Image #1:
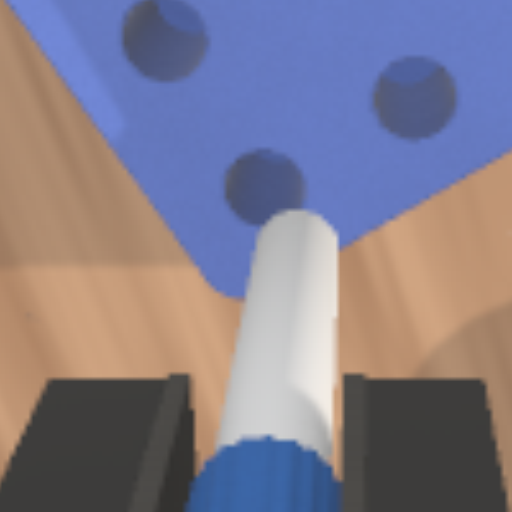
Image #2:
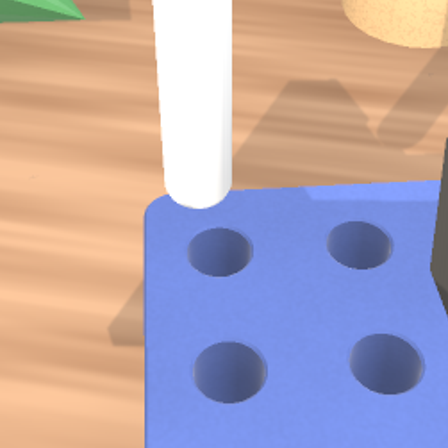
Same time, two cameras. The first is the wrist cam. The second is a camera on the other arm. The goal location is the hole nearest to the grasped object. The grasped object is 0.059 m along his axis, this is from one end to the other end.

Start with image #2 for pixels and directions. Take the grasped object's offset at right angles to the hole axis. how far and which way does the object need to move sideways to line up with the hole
2.6 mm right
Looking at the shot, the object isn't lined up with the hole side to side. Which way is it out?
Left
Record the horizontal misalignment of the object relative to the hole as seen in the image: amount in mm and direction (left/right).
2.6 mm left
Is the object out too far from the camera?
No
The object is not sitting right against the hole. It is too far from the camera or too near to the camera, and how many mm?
Too near to the camera, by 3.7 mm.
